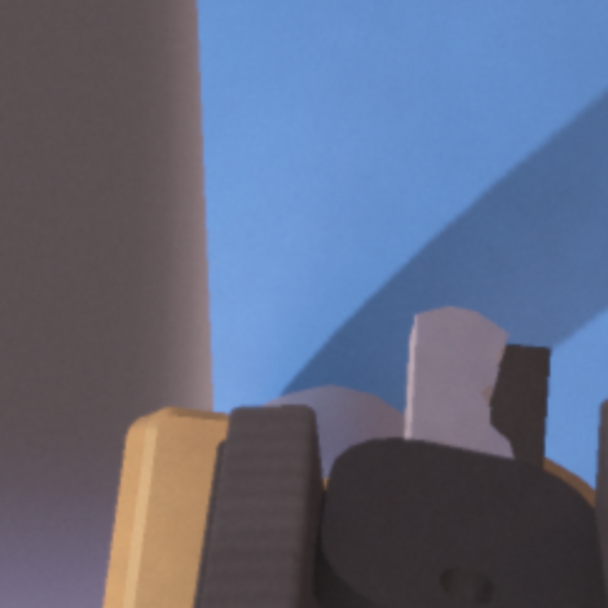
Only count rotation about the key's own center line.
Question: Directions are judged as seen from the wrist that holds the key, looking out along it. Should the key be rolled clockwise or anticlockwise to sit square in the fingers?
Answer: Anticlockwise
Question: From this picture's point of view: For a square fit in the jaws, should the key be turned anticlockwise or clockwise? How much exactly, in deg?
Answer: 15° anticlockwise
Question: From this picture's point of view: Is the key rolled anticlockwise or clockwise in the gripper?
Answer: Clockwise
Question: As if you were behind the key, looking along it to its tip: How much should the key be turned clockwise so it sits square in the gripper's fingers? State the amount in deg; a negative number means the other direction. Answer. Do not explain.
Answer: -15
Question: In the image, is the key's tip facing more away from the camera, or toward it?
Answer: Away
